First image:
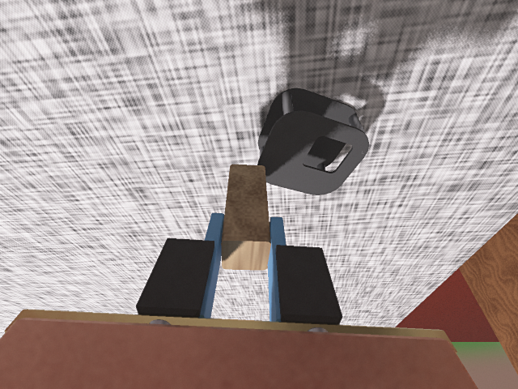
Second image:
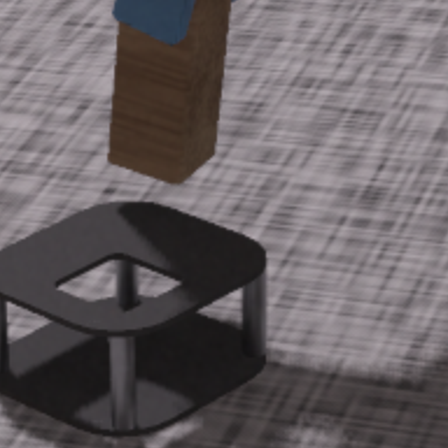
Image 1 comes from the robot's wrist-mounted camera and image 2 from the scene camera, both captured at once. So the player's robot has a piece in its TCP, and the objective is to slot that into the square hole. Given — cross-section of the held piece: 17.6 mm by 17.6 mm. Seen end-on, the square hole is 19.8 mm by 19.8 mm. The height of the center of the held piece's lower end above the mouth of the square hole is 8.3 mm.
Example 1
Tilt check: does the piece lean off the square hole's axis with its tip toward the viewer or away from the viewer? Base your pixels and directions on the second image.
Away
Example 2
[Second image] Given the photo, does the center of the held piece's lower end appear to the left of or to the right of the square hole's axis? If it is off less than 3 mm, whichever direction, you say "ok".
Right
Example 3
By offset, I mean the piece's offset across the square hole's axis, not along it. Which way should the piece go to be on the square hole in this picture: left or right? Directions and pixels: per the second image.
left
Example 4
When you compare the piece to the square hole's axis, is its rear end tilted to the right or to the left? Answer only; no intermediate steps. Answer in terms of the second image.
Right
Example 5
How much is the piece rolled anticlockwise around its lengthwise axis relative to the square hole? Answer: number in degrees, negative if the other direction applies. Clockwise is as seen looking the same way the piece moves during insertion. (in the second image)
14
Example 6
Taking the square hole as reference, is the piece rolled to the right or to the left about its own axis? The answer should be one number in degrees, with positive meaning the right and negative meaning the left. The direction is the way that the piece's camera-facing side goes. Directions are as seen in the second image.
14
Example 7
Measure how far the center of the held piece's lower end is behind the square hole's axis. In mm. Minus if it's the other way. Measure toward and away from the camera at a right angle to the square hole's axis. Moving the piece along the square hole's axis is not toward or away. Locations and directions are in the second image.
41
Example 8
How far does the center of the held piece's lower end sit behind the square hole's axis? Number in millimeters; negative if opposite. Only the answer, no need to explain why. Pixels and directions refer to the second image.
41
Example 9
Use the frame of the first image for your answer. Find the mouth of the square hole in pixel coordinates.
x=326, y=156
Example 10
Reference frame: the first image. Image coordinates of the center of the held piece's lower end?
x=246, y=179
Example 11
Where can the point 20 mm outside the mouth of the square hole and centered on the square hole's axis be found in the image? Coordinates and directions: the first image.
x=334, y=183
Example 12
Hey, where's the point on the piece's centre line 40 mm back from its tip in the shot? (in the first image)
x=245, y=239
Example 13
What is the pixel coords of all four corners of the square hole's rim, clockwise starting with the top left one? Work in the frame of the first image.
x=319, y=134, x=355, y=146, x=333, y=174, x=300, y=165
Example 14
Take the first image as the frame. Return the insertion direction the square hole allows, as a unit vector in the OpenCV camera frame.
[0.02, -0.75, 0.66]
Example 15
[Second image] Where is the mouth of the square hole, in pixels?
x=119, y=282
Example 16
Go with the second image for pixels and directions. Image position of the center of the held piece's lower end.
x=161, y=156
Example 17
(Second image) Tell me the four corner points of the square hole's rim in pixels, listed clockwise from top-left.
x=48, y=284, x=116, y=250, x=189, y=279, x=121, y=315
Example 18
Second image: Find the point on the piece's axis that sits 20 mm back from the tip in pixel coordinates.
x=169, y=71
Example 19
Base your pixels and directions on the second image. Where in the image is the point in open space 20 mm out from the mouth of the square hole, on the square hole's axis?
x=116, y=190
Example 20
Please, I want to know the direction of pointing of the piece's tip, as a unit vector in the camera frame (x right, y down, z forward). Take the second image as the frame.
[-0.04, 0.79, 0.61]
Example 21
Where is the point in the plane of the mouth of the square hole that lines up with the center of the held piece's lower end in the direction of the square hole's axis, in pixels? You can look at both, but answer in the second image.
x=162, y=192
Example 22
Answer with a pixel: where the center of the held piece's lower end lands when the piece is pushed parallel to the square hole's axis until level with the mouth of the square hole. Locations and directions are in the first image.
x=247, y=168
